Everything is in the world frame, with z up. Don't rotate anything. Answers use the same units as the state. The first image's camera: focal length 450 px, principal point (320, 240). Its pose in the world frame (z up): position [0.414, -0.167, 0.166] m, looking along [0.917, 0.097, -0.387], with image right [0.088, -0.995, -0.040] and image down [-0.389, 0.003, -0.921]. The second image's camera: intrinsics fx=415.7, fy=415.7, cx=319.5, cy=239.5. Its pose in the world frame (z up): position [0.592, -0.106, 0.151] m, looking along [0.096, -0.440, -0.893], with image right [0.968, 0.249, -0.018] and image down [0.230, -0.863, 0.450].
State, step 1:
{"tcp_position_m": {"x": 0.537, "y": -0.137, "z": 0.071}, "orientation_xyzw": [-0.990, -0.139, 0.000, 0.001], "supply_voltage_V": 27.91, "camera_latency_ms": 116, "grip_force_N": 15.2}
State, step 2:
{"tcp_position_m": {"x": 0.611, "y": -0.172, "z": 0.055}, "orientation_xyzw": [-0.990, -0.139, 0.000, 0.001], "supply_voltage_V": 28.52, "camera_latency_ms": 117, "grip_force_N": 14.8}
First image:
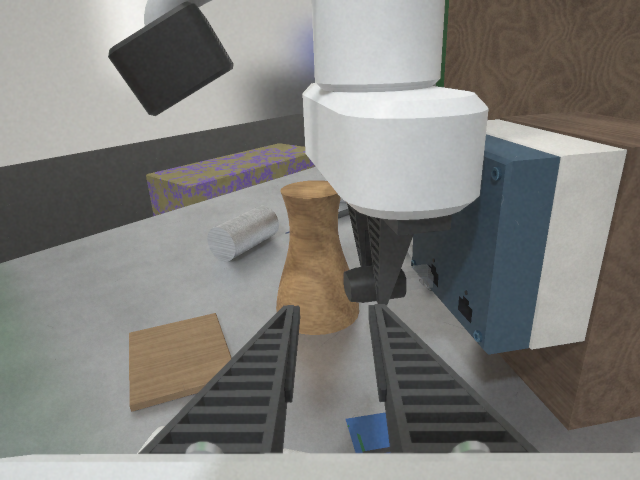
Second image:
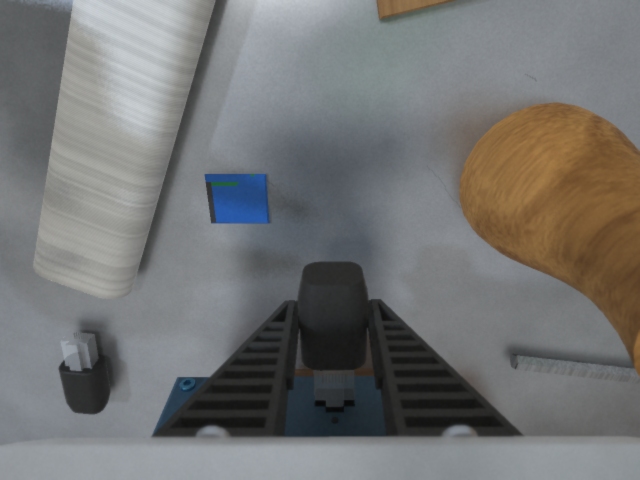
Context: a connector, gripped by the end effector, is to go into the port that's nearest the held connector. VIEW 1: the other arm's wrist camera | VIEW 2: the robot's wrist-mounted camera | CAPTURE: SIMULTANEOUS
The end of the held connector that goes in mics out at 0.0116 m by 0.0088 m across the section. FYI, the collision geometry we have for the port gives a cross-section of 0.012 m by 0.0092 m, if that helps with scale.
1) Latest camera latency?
117 ms

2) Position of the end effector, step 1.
{"x": 0.537, "y": -0.137, "z": 0.071}
